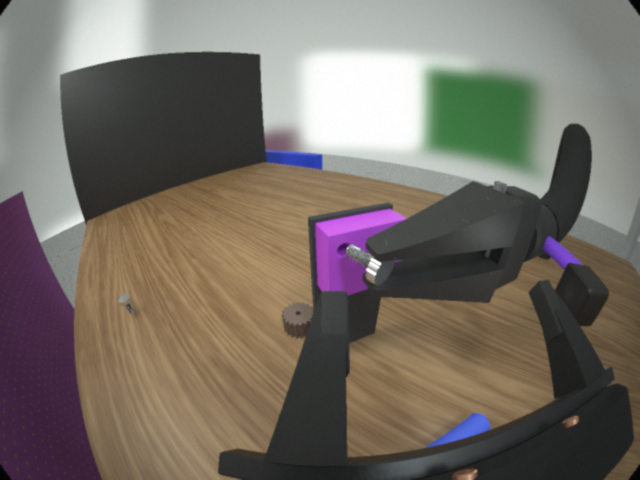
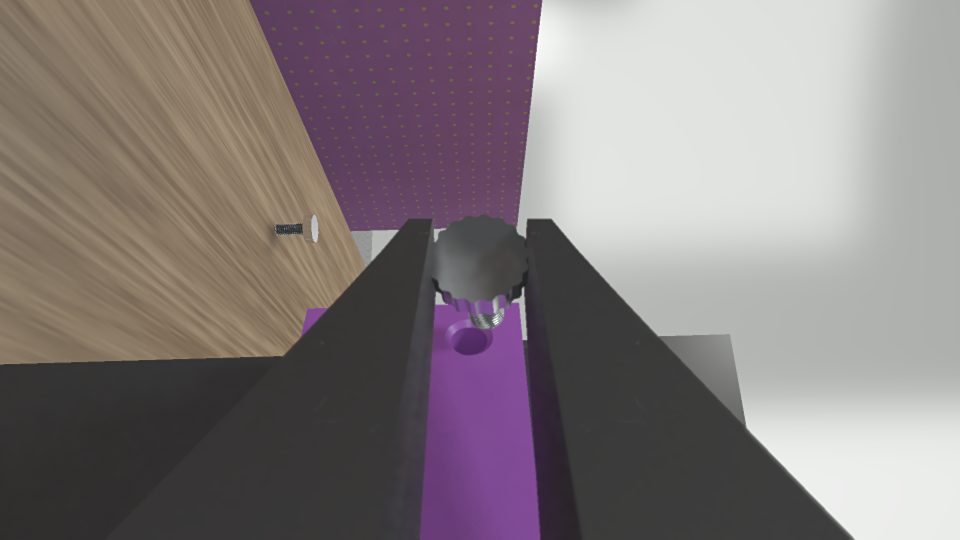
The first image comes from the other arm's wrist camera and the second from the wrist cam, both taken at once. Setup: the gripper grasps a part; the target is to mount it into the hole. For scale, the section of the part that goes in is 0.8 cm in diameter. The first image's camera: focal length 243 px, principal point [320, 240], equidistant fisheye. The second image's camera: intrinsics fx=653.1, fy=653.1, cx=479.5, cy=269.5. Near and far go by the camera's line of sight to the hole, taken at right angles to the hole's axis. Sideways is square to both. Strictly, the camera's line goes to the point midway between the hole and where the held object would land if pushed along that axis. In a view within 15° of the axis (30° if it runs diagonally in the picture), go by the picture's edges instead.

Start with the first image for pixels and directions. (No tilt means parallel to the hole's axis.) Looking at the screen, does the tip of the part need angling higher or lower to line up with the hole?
Higher
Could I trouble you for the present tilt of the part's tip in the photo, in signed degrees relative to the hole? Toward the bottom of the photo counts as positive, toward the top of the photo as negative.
+12°
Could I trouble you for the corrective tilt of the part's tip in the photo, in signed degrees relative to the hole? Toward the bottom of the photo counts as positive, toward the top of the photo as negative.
-12°
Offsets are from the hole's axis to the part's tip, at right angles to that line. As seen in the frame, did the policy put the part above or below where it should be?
Above
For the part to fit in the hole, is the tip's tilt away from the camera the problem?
No
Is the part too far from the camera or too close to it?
Too close to the camera, by 3.3 mm.
